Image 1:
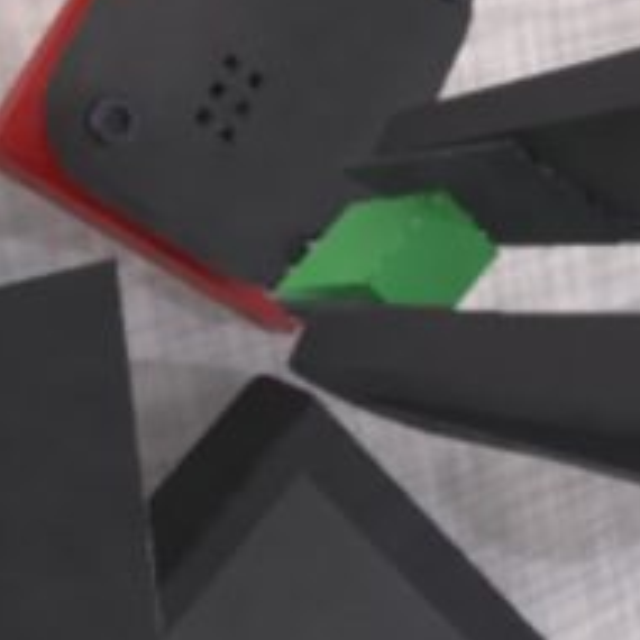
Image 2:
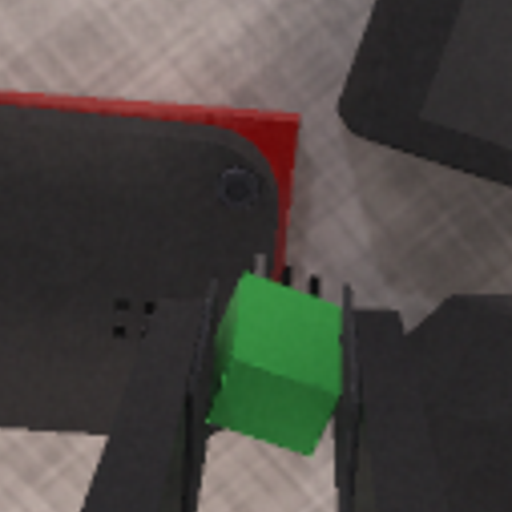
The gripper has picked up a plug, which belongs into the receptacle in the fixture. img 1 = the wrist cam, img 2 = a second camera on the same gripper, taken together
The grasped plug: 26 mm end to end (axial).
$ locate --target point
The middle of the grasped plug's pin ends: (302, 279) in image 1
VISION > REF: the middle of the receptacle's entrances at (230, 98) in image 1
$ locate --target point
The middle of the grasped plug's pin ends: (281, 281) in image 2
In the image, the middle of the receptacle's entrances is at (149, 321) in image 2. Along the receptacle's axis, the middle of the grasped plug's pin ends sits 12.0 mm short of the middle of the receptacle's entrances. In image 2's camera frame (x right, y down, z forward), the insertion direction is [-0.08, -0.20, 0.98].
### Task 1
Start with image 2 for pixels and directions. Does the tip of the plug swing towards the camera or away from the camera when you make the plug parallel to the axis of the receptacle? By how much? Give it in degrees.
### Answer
8° away
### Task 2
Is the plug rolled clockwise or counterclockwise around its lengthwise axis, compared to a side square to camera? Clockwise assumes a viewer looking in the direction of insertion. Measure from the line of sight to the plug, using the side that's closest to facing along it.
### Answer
Clockwise
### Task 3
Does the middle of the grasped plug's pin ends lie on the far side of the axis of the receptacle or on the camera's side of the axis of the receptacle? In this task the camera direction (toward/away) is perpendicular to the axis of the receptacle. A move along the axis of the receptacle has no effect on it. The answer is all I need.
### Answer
Camera's side
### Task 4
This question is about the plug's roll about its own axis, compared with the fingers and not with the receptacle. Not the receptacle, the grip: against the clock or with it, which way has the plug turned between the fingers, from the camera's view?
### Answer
with
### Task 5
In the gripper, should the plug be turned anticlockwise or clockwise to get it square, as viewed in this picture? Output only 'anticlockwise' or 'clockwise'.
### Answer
anticlockwise
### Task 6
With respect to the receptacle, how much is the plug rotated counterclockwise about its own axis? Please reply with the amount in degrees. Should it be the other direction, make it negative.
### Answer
-17
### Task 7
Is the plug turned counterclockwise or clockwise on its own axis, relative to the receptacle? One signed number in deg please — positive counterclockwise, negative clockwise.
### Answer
-17
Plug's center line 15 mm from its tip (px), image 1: (372, 272)
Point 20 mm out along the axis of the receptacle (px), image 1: (329, 81)
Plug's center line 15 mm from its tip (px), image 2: (276, 348)
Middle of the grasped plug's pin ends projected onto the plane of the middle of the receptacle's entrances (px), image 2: (282, 249)
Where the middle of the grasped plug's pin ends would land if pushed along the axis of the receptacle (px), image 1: (244, 275)
